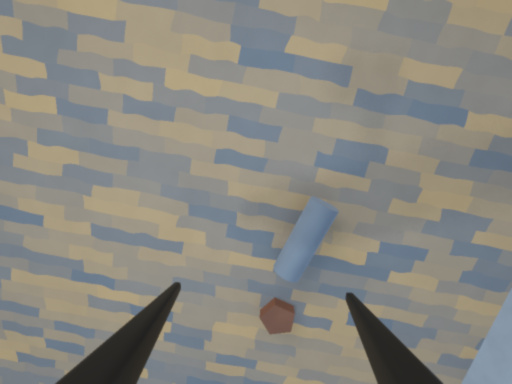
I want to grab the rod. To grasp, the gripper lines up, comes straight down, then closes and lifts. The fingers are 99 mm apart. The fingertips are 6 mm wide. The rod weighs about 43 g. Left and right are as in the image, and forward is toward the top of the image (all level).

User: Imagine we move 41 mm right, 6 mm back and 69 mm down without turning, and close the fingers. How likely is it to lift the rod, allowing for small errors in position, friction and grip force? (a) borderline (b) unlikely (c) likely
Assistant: b

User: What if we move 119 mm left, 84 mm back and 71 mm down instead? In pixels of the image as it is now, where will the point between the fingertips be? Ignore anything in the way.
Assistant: (142, 316)

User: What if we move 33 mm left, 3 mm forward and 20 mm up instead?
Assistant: (198, 308)

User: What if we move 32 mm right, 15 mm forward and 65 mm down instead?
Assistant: (303, 226)

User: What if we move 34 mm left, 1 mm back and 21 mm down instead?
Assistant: (213, 271)

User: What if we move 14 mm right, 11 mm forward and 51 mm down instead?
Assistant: (281, 238)

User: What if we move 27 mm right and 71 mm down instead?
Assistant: (294, 240)

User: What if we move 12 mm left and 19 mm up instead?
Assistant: (238, 312)

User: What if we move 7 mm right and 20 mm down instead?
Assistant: (273, 272)
